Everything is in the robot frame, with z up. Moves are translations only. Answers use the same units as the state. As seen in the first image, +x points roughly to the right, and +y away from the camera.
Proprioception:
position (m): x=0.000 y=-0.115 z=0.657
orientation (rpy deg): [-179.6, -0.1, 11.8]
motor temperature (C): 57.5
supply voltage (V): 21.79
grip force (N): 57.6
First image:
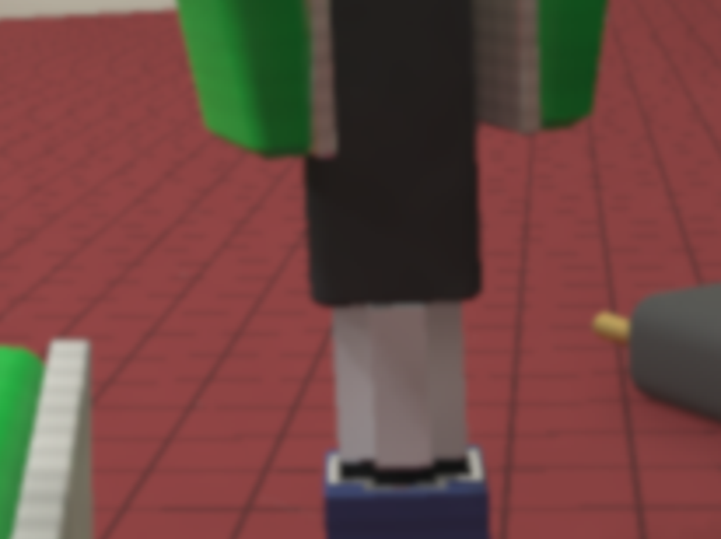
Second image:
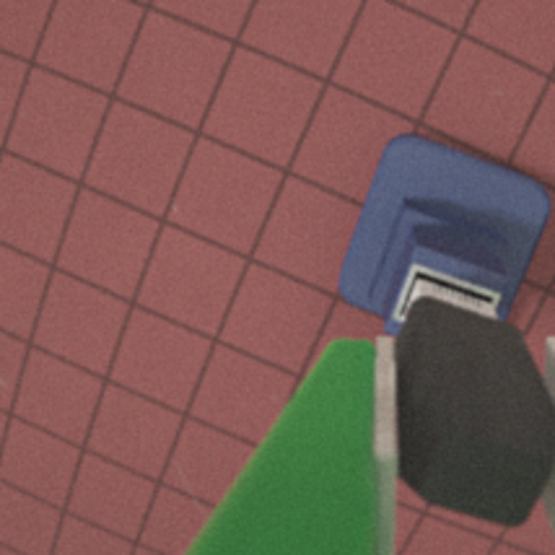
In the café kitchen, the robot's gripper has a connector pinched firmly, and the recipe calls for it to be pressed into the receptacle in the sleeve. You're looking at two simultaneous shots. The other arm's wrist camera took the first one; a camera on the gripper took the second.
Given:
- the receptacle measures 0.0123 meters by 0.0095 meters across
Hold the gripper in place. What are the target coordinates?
x=0.000 y=-0.115 z=0.657
